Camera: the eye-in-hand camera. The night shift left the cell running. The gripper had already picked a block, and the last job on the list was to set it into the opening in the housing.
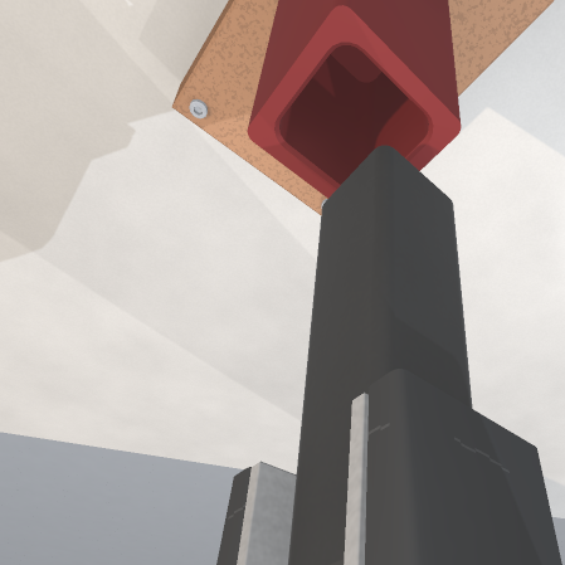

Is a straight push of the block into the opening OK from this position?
Not yet. Shift the block 6.4 mm left and 10.0 mm to the near side. Then slide it straight in.
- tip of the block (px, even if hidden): [387, 206]
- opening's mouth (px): [353, 130]
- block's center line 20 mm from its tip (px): [387, 284]
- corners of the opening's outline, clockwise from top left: [344, 37], [437, 128], [361, 203], [271, 133]
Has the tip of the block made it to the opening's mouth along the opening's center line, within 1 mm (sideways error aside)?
no
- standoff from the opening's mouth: 5.7 mm
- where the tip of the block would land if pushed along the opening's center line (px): [387, 186]
